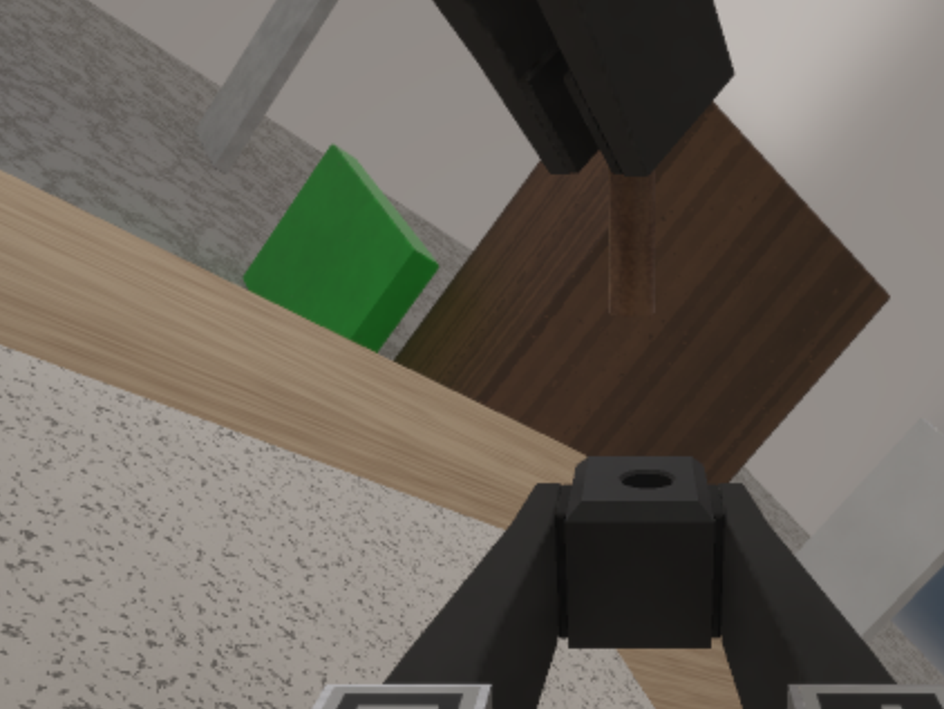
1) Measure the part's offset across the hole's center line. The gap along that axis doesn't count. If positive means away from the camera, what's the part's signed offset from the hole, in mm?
-2.5 mm

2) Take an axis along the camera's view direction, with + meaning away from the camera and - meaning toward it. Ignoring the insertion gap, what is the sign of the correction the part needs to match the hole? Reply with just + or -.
+

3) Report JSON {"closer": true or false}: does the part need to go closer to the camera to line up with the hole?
{"closer": false}

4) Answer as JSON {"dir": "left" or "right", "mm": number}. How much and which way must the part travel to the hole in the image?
{"dir": "right", "mm": 2.6}

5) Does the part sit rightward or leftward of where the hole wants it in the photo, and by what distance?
Leftward, 2.6 mm

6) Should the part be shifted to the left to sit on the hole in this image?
No
